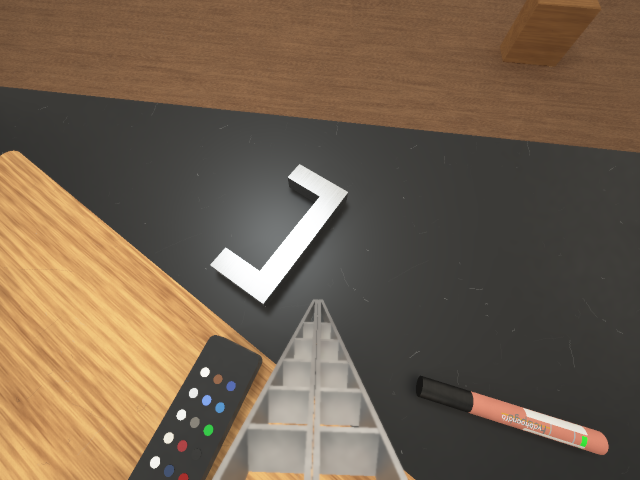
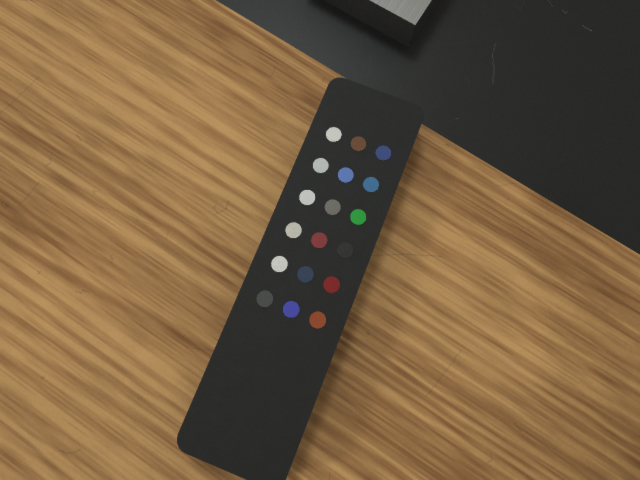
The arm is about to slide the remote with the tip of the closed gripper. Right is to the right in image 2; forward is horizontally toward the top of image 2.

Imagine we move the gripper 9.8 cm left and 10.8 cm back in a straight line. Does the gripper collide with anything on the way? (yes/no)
no
